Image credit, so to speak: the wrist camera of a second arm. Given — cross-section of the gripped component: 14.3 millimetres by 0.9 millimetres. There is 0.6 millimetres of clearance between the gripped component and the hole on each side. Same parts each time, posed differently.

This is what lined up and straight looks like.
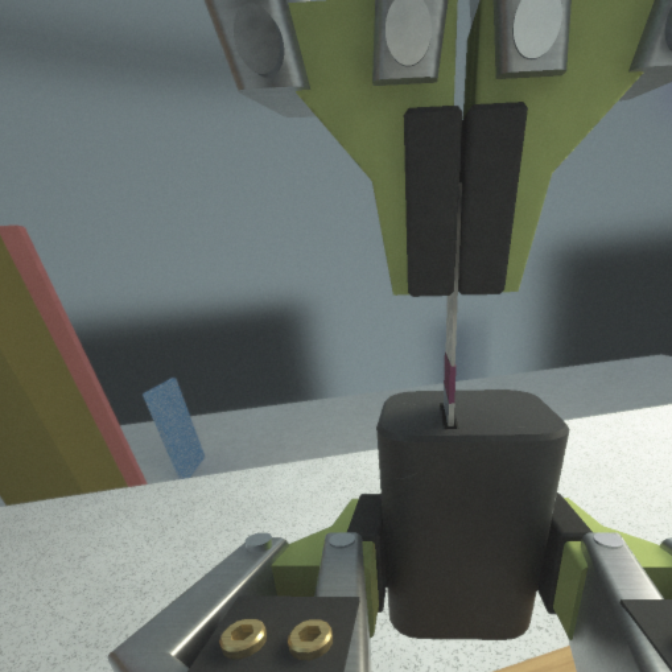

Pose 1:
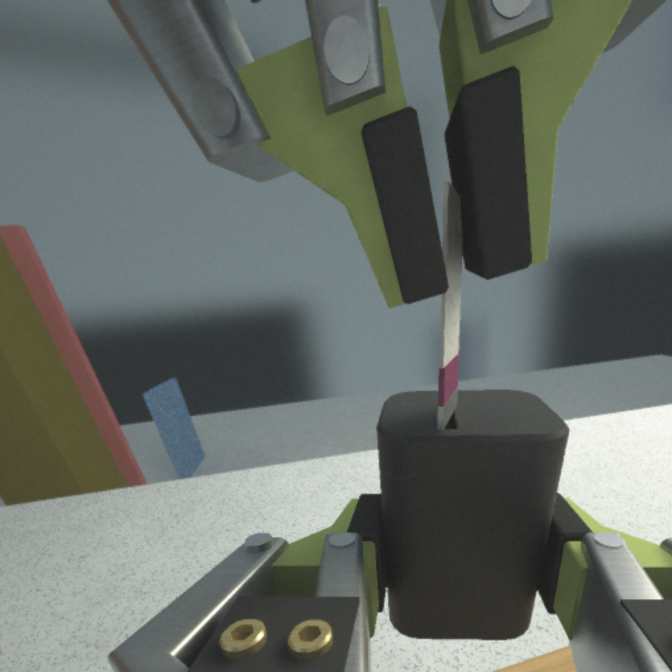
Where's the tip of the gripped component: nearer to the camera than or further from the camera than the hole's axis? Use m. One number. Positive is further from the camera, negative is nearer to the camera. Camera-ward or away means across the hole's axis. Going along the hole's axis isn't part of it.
-0.0017
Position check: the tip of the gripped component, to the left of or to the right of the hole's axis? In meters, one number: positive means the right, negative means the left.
0.0000
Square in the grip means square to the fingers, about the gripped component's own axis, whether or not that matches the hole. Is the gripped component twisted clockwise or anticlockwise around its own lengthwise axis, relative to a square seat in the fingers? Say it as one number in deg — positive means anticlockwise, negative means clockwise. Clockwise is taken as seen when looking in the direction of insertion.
-15
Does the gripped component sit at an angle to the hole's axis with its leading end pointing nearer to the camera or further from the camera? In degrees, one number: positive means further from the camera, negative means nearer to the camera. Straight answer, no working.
0

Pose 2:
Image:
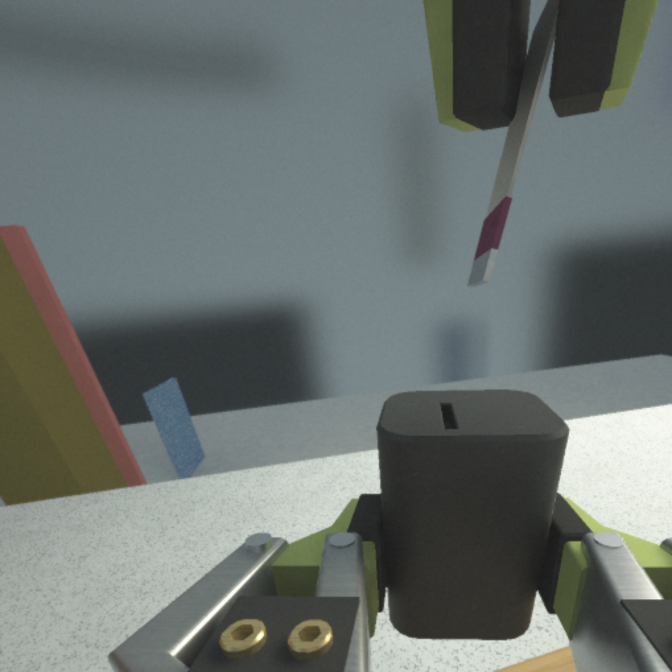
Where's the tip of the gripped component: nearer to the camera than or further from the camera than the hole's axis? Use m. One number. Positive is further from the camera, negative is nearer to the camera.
0.0019
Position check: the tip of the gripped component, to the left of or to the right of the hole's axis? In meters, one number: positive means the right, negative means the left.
0.0040
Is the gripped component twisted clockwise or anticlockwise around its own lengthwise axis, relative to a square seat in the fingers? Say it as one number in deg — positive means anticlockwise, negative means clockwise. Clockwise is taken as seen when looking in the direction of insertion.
22
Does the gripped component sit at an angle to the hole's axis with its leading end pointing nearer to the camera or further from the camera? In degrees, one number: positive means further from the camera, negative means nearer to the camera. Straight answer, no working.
-5

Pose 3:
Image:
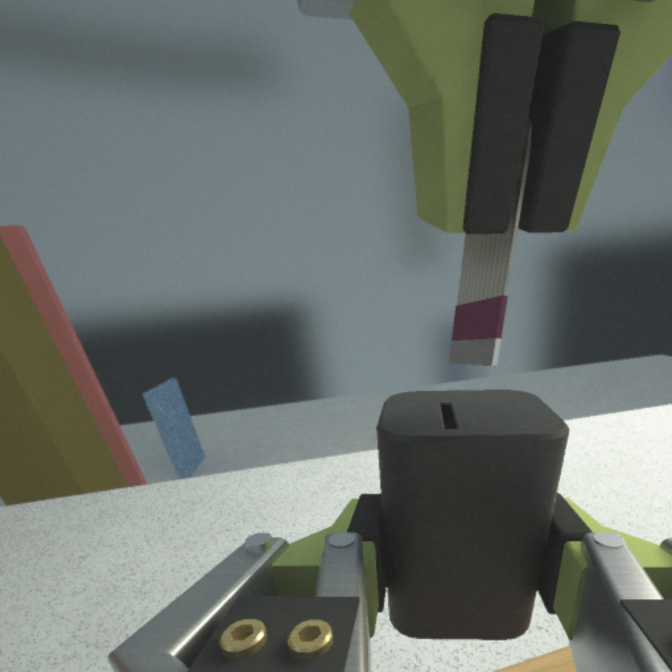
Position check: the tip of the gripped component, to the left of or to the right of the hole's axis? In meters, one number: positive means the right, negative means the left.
0.0036
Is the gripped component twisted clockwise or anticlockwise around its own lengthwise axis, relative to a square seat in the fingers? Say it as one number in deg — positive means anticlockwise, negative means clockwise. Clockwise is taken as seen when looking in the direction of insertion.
9
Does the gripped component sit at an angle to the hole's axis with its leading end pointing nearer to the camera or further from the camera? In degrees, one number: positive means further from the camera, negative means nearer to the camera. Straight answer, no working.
-11
